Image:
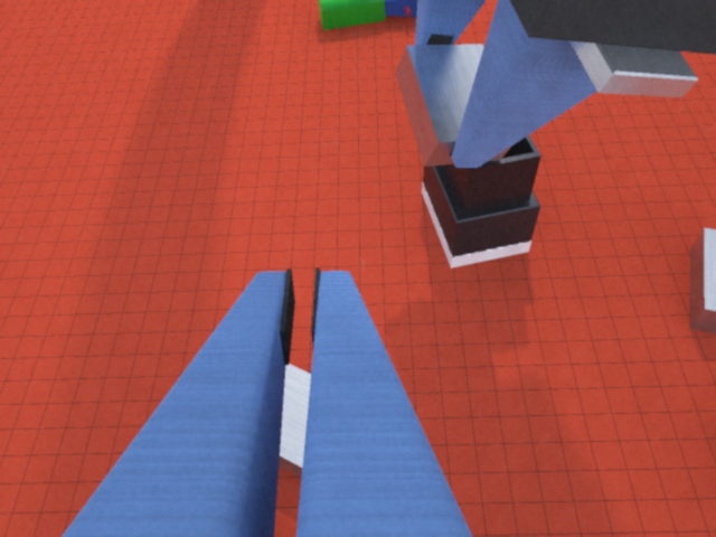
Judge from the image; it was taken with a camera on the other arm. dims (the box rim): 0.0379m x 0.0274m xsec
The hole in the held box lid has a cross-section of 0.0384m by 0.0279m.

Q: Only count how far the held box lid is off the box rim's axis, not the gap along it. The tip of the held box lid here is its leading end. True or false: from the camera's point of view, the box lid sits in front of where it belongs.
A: True
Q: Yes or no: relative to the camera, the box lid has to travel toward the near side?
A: No
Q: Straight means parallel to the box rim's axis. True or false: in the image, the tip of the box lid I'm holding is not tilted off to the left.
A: False
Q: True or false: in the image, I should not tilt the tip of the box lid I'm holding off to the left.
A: True
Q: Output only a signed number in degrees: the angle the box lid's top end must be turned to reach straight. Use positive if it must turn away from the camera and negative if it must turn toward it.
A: 9
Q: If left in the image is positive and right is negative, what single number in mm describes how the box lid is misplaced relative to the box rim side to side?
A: +15.3 mm
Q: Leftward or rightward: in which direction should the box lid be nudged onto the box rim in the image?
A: Rightward
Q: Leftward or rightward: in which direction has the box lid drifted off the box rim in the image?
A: Leftward
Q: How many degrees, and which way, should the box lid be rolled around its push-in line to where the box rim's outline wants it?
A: 2° clockwise.
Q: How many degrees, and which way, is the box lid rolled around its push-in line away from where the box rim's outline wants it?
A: 2° counterclockwise.
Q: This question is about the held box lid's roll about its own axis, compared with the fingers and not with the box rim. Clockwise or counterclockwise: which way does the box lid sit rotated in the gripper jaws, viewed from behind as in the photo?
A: Counterclockwise
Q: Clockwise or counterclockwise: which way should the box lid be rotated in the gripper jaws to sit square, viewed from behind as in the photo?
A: Clockwise
